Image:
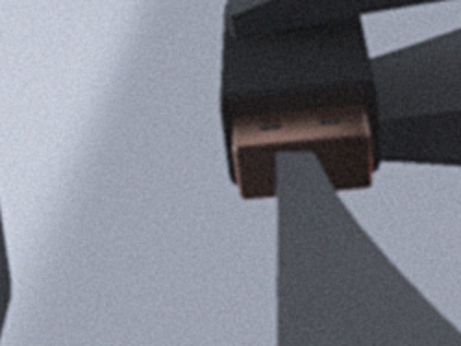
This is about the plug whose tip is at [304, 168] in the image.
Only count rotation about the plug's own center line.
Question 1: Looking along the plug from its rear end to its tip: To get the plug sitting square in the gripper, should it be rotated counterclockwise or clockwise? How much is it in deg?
clockwise, 9°

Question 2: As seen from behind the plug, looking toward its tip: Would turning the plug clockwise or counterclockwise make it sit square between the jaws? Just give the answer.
clockwise

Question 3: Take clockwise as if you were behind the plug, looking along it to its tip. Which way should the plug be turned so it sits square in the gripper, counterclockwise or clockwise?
clockwise
